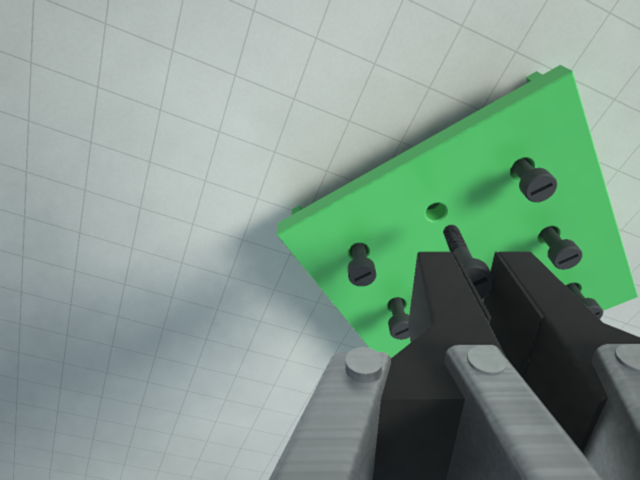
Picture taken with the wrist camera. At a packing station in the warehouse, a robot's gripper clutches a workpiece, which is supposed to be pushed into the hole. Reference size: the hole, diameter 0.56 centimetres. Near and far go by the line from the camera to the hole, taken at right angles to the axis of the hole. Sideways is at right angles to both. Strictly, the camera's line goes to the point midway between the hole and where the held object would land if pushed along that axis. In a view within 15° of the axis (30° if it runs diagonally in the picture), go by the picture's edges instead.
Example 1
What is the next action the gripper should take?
Swing the workpiece's rear end 15° away from the camera, pivoting on its tip. Shift the workpiece 1.4 mm left and 0.5 mm away from the camera. Then guide it straight in.
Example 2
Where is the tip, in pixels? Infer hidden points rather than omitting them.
(451, 231)
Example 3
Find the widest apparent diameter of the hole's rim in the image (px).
21 px
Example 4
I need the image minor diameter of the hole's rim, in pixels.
17 px
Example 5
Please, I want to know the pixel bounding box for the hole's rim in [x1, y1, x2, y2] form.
[425, 203, 446, 221]
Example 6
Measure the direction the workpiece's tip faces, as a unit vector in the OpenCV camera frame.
[0.11, -0.36, 0.93]
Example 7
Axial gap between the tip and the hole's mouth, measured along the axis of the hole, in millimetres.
11.6 mm
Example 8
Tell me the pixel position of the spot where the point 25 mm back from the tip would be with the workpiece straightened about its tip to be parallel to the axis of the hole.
(482, 297)
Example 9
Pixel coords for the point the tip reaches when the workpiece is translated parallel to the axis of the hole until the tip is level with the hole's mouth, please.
(440, 208)
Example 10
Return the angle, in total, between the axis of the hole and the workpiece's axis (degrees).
15°
